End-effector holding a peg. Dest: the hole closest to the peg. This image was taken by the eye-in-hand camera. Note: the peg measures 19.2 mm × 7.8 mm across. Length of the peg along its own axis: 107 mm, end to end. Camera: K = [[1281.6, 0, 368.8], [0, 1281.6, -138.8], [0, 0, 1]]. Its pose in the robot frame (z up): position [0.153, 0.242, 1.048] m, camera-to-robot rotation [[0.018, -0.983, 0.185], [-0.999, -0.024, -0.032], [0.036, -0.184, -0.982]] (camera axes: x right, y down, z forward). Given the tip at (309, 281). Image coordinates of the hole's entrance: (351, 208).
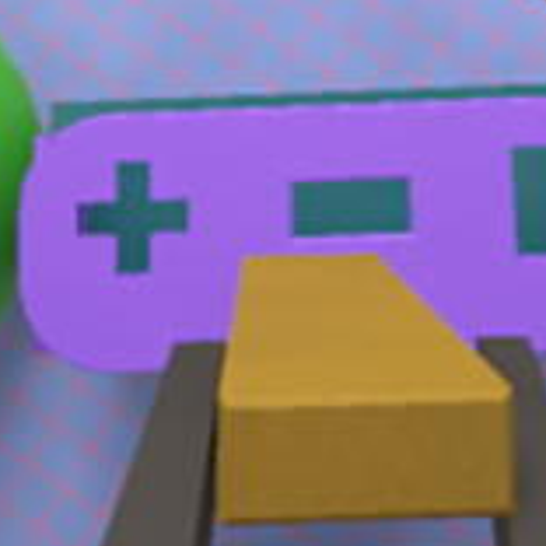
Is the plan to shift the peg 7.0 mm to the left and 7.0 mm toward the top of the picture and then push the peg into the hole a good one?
No. That move goes the wrong way. Tilt the peg's tail end 2.6° to the left, pivoting on its tip. Shift the peg 7.0 mm to the right and 7.0 mm toward the top of the picture. Then slide it straight in.
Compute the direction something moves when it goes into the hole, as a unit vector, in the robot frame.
[0.00, 0.00, -1.00]
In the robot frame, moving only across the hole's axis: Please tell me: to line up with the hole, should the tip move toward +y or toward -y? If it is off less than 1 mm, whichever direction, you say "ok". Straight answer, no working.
-y
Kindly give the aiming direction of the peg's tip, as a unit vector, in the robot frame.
[-0.03, 0.04, -1.00]
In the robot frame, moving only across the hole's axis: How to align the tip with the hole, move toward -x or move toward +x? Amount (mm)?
7.1 mm +x
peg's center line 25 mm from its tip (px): (316, 302)
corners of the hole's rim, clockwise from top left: (290, 182), (410, 177), (412, 234), (292, 240)
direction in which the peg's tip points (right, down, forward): [-0.08, 0.21, 0.97]
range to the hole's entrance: 23.5 cm
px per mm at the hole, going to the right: 5.6
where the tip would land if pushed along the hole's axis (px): (311, 249)
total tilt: 3.0°
